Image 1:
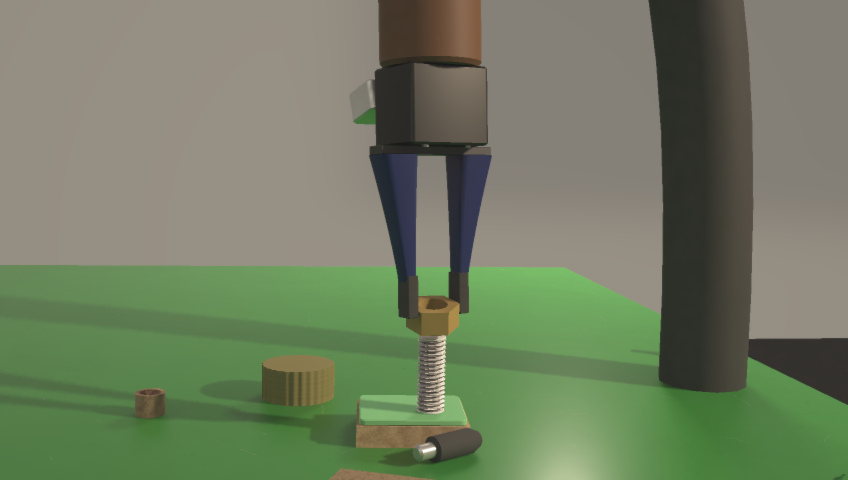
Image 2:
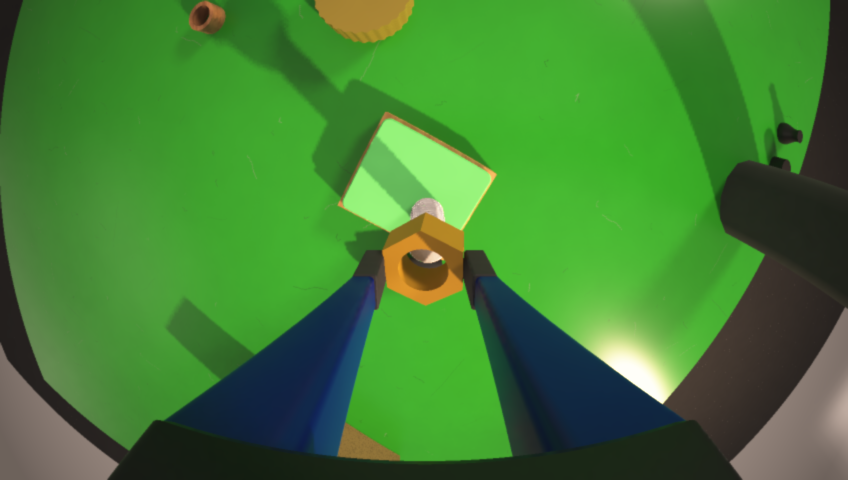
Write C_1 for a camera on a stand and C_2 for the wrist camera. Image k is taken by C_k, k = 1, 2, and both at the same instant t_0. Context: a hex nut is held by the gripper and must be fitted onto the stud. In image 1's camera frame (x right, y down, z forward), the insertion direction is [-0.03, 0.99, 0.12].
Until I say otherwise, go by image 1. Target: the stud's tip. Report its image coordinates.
(432, 336)

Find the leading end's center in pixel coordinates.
(432, 326)

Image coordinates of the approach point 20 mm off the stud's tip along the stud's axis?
(433, 307)

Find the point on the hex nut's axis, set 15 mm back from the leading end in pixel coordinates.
(432, 306)

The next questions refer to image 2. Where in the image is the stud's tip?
(427, 244)

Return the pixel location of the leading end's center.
(427, 249)

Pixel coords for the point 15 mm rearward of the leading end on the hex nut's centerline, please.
(423, 268)

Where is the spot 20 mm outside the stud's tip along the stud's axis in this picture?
(428, 261)

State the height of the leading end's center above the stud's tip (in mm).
6.6 mm

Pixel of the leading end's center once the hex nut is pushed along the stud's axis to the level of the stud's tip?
(427, 243)

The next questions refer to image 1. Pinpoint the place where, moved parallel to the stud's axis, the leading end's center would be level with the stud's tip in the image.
(432, 336)

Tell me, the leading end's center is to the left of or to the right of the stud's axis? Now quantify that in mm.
Left, 0.1 mm

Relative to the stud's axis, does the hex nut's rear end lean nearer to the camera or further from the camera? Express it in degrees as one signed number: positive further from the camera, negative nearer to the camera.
-12

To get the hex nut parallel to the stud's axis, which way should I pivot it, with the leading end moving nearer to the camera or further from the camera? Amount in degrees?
Nearer, 12°

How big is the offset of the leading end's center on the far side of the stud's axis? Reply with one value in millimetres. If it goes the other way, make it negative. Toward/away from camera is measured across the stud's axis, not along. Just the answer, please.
0.2

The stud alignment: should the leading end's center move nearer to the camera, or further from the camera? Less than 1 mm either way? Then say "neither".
neither
